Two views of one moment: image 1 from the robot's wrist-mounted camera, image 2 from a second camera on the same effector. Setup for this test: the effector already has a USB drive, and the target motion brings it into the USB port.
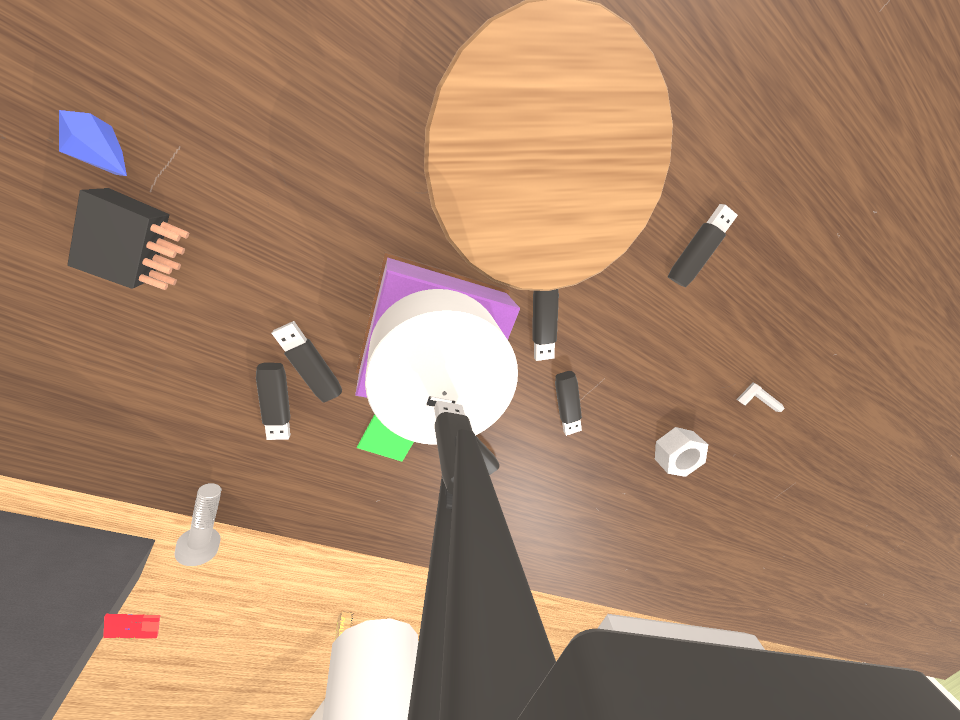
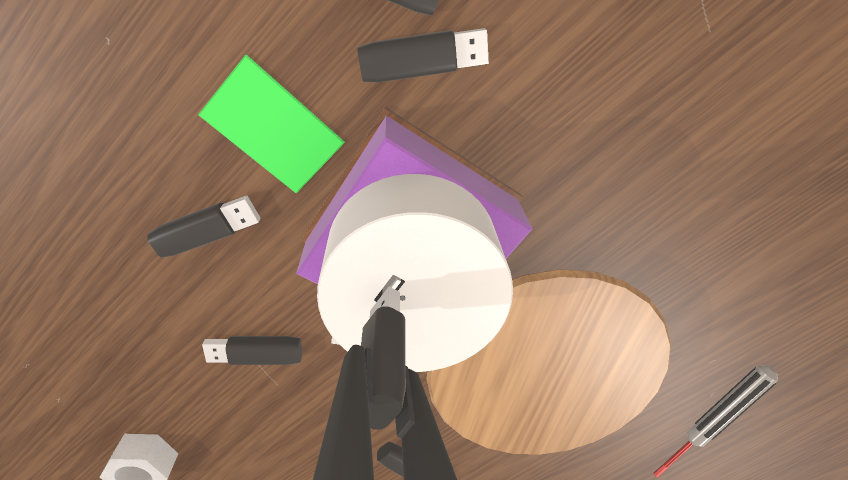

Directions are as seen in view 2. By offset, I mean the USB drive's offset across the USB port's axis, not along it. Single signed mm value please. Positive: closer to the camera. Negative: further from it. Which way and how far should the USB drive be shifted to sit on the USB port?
2.7
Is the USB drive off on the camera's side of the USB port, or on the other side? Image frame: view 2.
the other side
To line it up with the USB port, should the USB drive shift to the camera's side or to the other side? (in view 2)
the camera's side
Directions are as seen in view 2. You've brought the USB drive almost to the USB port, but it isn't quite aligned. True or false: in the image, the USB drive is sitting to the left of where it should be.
True
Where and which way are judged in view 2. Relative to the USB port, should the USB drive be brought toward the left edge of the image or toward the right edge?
It should be brought toward the right edge.
